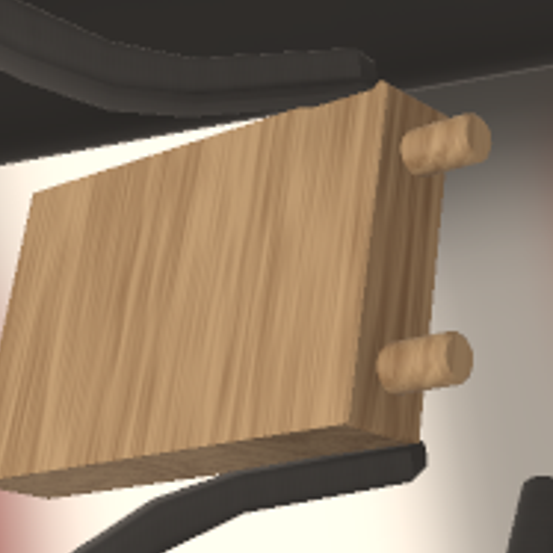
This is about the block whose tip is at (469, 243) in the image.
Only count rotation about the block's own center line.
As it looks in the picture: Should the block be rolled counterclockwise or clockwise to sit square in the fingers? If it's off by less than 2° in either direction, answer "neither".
Counterclockwise
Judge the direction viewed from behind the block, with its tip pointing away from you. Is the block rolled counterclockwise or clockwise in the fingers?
Counterclockwise
